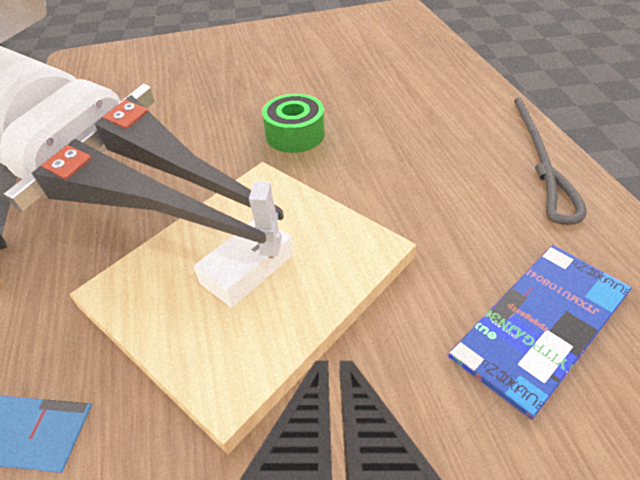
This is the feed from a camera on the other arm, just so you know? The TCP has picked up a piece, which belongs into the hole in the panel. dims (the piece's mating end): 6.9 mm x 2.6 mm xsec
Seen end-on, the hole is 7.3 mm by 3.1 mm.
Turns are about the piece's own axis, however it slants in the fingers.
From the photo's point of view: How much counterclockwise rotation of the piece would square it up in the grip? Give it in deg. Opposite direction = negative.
-23

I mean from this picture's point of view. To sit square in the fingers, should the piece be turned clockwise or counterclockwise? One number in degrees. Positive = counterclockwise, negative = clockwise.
-23

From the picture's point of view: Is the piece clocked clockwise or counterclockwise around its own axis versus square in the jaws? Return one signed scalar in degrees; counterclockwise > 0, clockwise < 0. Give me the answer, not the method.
23

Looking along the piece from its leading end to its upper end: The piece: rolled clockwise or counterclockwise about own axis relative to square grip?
Clockwise
